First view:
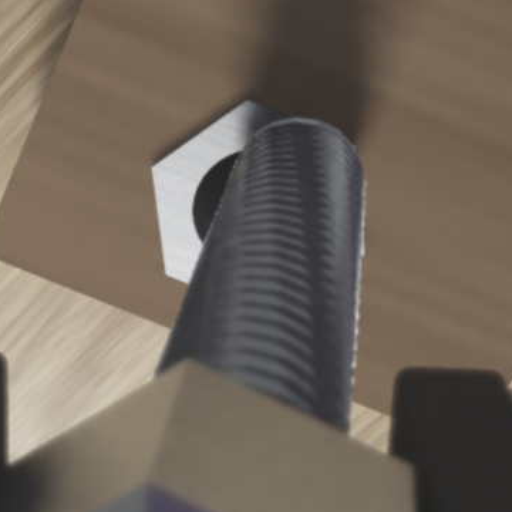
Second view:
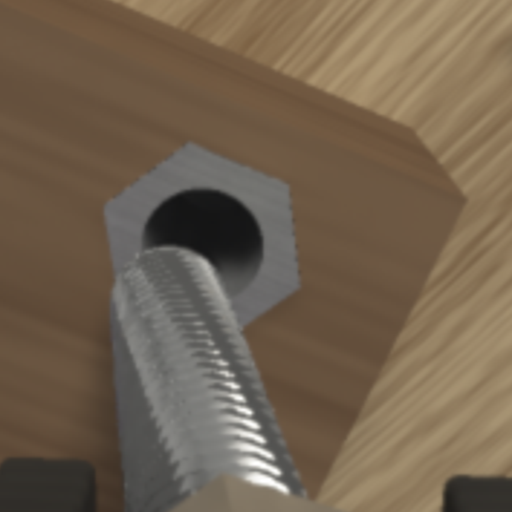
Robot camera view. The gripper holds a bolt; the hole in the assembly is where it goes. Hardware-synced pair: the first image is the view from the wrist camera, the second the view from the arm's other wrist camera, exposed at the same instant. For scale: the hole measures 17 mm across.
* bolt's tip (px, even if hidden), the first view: (299,176)
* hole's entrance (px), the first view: (258,211)
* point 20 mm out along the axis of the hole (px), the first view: (269,278)
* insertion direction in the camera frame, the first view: [0.04, -0.28, 0.96]
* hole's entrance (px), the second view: (202,247)
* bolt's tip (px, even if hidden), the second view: (167,298)
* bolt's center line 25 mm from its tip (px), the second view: (184,372)
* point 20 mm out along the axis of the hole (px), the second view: (193,295)
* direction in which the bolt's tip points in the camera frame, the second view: [-0.12, -0.28, 0.95]
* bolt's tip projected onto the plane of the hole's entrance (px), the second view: (170,289)
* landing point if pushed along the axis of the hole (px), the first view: (296,165)
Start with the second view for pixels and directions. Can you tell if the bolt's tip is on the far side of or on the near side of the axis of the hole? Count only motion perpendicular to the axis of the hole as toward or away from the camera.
far side
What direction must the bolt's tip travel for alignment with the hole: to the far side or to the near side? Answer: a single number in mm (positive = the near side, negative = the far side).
7
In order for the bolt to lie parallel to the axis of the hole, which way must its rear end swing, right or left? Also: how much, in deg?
9° left
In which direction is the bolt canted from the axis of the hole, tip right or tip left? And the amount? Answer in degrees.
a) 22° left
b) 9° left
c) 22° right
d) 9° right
b
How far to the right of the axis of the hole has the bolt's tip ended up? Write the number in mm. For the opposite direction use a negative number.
-3
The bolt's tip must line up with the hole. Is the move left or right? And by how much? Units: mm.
3 mm right
